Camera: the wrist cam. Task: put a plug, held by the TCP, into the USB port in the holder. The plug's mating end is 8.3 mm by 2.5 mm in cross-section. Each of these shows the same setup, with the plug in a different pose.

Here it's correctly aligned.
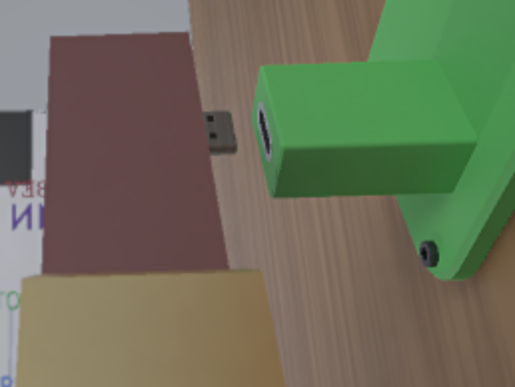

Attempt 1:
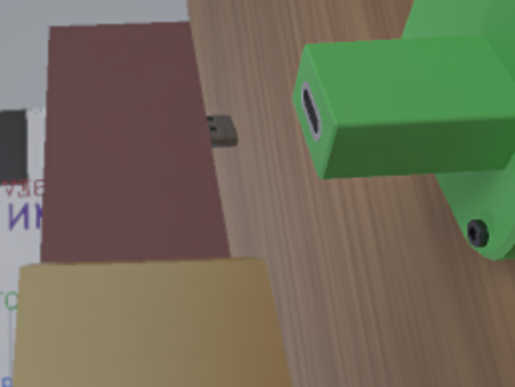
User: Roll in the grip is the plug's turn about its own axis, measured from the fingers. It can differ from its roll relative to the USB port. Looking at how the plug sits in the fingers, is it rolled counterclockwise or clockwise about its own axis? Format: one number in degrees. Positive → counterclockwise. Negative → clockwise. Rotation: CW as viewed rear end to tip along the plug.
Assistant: 20.8
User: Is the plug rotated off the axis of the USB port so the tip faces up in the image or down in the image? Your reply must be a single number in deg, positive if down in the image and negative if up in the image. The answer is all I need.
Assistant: -0.1
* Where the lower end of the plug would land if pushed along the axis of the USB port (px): [306, 126]
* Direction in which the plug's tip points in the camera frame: [1.00, -0.05, -0.04]

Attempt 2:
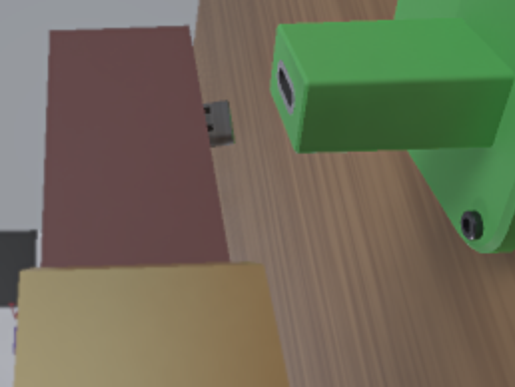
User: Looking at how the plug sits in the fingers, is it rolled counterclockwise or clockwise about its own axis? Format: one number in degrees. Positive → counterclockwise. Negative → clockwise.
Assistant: -0.2
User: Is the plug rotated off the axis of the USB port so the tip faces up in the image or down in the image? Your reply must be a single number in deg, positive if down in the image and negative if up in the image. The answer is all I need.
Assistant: -6.8
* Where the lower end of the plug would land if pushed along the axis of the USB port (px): [281, 119]
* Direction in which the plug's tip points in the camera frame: [0.97, -0.15, -0.20]
